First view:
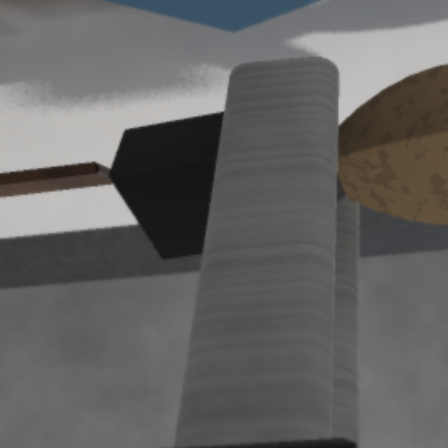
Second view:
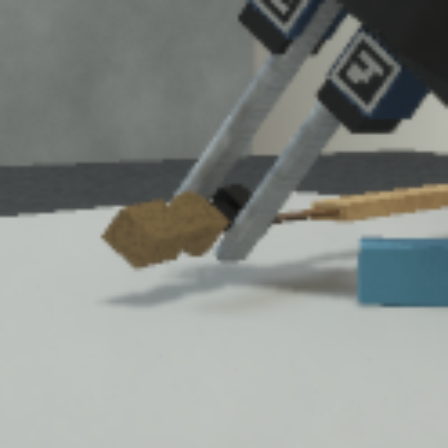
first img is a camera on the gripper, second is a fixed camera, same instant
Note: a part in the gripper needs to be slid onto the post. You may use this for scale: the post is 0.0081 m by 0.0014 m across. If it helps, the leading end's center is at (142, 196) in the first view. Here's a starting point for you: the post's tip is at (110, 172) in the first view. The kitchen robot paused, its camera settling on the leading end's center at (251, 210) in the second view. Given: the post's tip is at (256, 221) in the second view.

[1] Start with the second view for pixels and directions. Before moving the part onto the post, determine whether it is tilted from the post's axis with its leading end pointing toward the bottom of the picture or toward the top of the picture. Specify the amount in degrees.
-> 2.4° up

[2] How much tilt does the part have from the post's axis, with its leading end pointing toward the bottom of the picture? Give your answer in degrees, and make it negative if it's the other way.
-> -2.4

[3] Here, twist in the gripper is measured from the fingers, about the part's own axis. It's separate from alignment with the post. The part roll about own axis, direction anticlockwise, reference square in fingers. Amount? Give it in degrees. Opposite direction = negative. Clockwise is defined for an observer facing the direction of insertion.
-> 0.5

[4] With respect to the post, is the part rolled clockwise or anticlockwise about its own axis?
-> clockwise

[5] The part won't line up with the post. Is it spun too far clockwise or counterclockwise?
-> It's spun 37.6° too far clockwise.

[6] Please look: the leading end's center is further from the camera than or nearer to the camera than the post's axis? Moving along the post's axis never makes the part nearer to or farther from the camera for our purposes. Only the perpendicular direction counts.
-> nearer

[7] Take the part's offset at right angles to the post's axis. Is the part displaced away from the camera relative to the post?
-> No

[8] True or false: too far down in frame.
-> False

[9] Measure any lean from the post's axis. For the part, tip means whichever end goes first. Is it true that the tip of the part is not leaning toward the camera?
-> Yes
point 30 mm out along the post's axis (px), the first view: (363, 142)
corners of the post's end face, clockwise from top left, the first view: (97, 161), (121, 171), (121, 183), (98, 173)
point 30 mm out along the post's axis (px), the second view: (193, 229)
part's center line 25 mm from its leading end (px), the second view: (213, 219)
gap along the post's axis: 4 mm
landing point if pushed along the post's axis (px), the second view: (259, 209)
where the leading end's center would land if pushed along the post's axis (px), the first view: (109, 200)

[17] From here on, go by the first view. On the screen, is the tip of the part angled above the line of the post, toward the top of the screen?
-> No

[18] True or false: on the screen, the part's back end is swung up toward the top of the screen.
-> True
